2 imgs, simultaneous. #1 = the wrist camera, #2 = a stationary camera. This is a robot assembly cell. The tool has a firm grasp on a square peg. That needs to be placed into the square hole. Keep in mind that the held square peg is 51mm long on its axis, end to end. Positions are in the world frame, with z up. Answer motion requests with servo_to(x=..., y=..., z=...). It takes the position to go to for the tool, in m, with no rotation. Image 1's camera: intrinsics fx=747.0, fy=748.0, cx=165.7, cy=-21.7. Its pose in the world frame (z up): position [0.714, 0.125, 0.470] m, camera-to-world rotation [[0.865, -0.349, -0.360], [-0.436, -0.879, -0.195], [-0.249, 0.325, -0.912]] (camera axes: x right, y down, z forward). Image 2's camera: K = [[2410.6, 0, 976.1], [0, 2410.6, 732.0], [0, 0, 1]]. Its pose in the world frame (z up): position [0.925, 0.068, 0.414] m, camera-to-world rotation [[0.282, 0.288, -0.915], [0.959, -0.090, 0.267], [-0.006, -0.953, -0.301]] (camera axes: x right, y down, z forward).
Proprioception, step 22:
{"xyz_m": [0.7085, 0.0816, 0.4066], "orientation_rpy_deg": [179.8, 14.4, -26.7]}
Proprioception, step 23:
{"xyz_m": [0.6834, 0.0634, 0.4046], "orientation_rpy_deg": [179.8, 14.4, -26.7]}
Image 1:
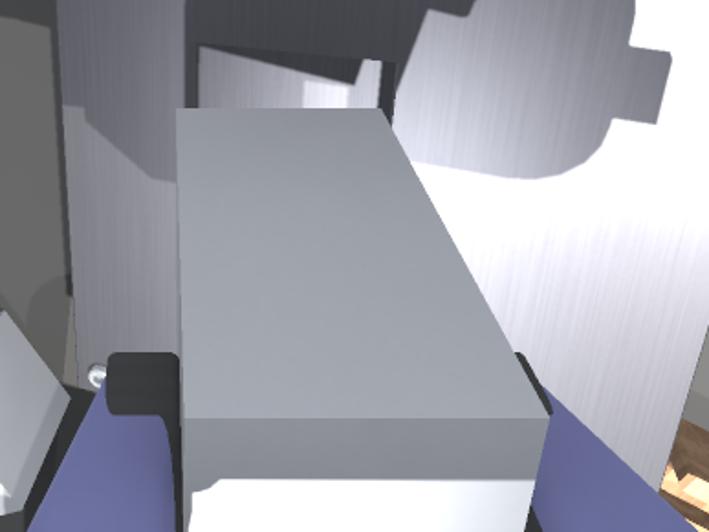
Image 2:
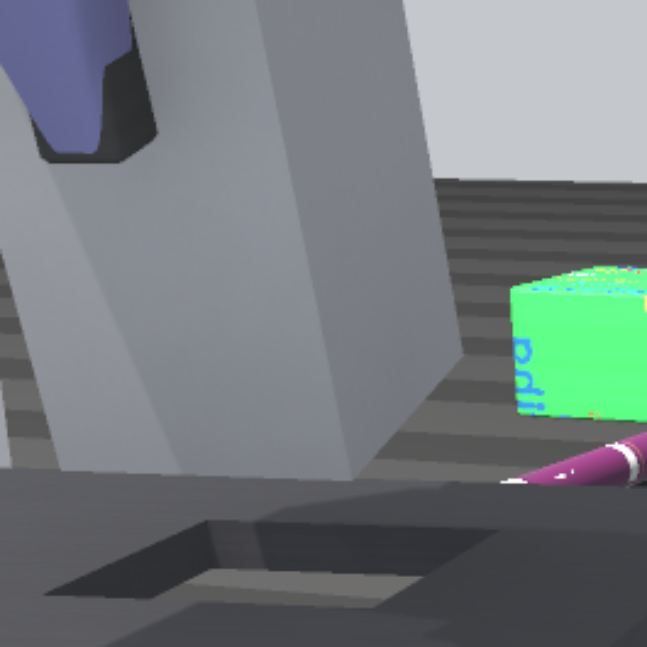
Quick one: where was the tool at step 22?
[0.7085, 0.0816, 0.4066]
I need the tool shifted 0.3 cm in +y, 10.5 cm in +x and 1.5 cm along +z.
servo_to(x=0.7884, y=0.0664, z=0.4196)
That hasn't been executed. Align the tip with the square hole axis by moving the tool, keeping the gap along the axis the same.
servo_to(x=0.6837, y=0.0633, z=0.4046)
